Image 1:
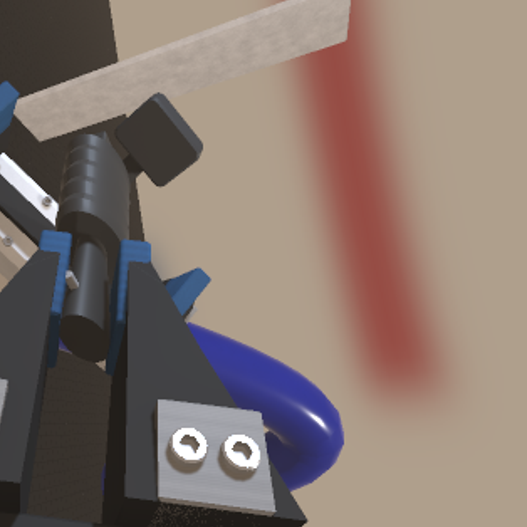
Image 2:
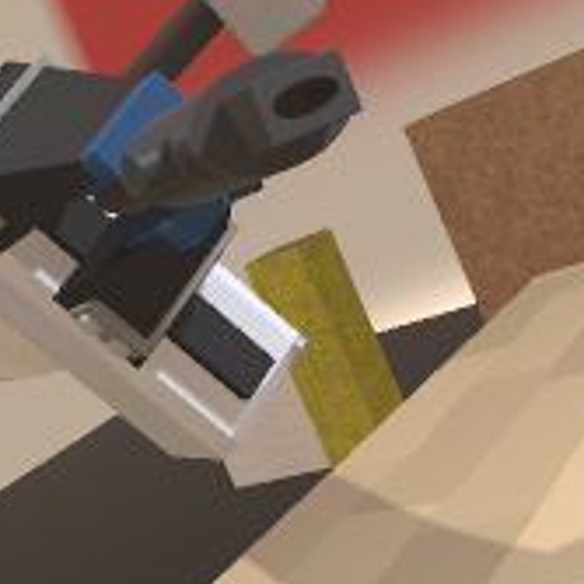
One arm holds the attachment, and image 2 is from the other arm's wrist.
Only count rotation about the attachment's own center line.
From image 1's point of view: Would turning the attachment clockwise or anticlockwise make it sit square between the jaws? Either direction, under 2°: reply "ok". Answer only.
Clockwise
